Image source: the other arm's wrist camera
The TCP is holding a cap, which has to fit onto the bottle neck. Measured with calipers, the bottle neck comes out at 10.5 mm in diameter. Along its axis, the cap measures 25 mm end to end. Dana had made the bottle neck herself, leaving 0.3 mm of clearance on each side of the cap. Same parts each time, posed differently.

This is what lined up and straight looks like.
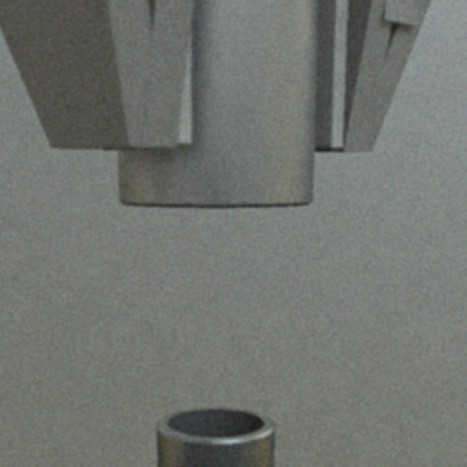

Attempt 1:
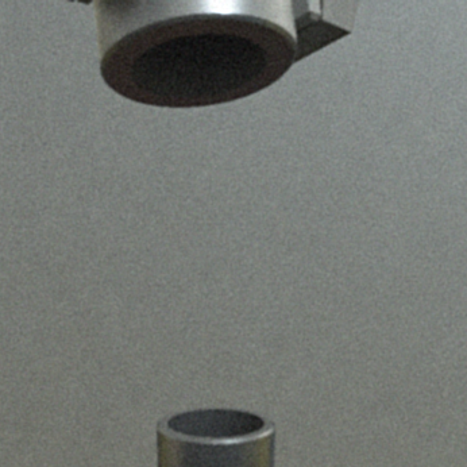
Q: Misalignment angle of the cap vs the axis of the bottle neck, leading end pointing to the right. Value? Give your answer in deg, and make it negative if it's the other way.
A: 6
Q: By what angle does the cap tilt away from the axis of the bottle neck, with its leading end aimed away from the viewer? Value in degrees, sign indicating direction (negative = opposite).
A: -19
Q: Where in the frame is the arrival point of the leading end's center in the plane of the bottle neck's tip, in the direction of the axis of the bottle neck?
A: (201,418)
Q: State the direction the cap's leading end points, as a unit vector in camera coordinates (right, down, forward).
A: [0.11, 0.99, -0.07]

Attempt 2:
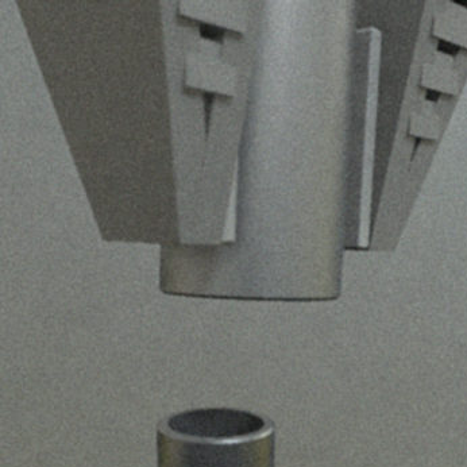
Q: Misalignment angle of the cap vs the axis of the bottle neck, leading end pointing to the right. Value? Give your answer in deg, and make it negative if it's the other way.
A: -2
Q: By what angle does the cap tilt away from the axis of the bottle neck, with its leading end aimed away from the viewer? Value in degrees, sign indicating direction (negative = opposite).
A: -5
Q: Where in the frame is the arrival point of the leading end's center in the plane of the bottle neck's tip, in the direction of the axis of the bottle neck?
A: (248,413)
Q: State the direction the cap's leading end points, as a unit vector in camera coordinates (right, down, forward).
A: [-0.03, 0.99, 0.16]

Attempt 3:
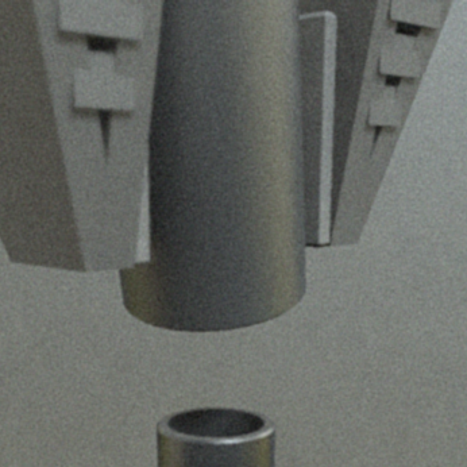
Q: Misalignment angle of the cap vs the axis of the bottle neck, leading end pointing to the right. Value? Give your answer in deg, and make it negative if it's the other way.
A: 4
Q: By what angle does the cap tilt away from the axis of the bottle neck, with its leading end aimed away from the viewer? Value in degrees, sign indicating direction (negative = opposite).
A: 14
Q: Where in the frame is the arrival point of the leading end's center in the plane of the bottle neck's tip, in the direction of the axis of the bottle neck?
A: (214,416)
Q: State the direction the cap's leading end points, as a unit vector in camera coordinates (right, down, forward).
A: [0.08, 0.87, 0.48]

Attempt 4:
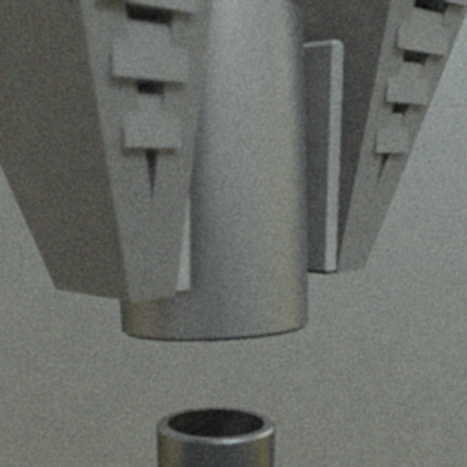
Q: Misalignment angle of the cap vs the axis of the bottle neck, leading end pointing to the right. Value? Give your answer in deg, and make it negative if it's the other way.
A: 2
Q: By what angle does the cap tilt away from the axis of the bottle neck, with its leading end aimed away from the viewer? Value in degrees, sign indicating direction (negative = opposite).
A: -3
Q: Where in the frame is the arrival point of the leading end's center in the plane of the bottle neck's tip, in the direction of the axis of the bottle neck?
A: (215,423)
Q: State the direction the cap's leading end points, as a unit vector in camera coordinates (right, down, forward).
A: [0.04, 0.98, 0.20]

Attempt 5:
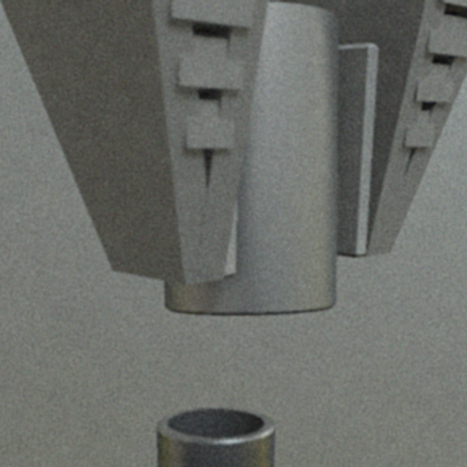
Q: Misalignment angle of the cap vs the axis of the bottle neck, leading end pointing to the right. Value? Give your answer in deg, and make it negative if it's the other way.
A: 1
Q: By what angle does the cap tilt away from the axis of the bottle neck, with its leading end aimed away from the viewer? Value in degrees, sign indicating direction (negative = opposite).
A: -4
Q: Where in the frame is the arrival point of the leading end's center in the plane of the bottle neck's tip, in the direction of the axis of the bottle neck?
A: (249,401)
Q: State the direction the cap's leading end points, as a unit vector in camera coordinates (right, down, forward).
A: [0.02, 0.98, 0.19]

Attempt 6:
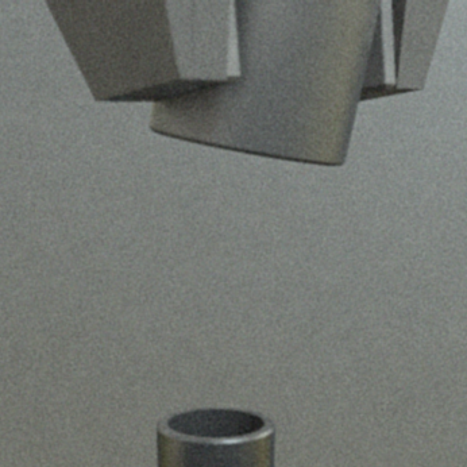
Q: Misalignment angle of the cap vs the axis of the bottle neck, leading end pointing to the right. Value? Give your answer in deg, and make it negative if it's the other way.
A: -10
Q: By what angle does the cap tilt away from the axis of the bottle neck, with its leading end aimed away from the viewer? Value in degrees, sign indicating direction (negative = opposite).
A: 5
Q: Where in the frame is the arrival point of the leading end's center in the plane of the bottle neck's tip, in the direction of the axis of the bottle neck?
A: (244,425)
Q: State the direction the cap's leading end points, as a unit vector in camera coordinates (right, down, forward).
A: [-0.17, 0.93, 0.33]

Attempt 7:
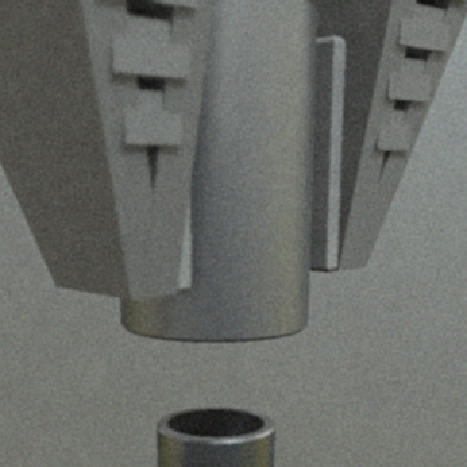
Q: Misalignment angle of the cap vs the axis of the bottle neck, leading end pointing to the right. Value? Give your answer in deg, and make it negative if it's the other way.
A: 0
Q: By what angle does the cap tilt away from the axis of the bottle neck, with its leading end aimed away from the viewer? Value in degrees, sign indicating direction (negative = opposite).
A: 0
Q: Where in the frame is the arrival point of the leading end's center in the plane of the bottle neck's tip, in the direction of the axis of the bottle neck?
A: (214,423)
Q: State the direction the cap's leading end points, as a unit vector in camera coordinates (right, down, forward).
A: [0.00, 0.97, 0.26]
